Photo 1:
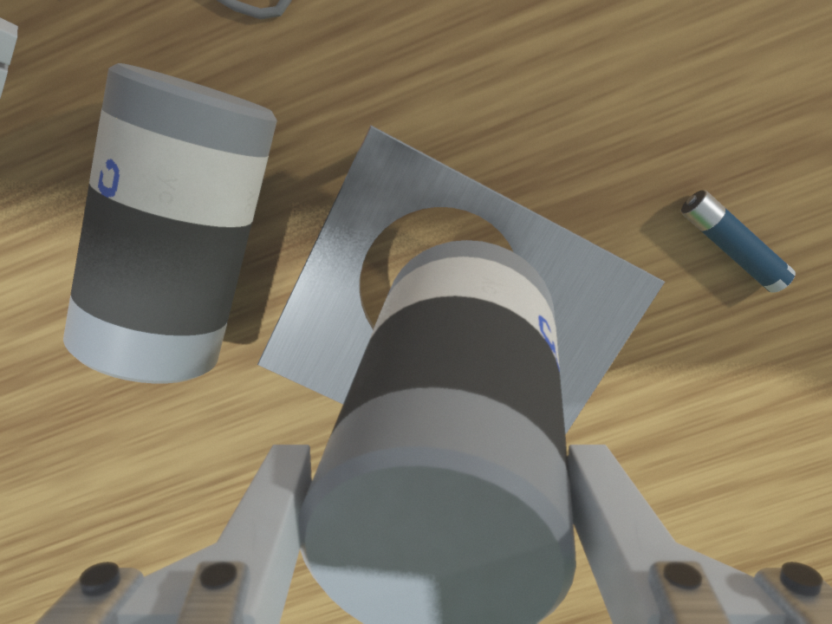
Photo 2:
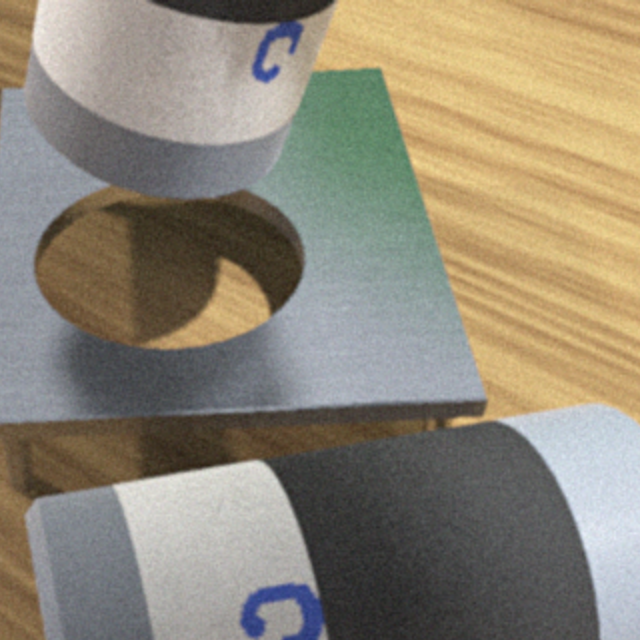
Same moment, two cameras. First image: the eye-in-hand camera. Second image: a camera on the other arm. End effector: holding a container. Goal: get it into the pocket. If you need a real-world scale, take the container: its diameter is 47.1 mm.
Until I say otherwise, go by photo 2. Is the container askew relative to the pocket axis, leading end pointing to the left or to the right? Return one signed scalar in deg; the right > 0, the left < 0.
-14

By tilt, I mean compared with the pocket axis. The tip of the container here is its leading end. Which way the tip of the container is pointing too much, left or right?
It points too much to the left.

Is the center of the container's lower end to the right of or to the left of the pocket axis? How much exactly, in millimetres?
Left, 2.5 mm

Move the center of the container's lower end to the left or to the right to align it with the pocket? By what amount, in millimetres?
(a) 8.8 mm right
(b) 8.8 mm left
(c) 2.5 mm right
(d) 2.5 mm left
c

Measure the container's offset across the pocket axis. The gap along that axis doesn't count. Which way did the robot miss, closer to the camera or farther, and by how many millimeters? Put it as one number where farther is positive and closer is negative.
+7.0 mm

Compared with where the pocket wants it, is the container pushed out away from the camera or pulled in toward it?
Pushed out

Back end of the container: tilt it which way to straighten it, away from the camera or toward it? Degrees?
Away from the camera, 2°

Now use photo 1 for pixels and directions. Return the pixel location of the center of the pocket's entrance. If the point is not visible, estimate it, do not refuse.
[440, 288]

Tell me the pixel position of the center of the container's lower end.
[469, 315]

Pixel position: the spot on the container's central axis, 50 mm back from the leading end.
[452, 427]

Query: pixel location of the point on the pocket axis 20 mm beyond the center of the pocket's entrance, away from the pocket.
[442, 305]

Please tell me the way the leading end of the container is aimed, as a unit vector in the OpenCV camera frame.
[0.15, -0.48, 0.87]

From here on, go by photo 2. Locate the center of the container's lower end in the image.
[152, 122]

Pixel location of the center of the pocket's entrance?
[168, 255]

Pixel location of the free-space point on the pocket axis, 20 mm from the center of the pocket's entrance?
[167, 167]

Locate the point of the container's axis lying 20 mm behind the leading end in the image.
[179, 20]

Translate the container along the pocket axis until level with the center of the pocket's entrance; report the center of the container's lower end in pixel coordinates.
[154, 233]

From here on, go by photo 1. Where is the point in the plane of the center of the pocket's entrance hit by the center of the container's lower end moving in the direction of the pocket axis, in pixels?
[462, 292]
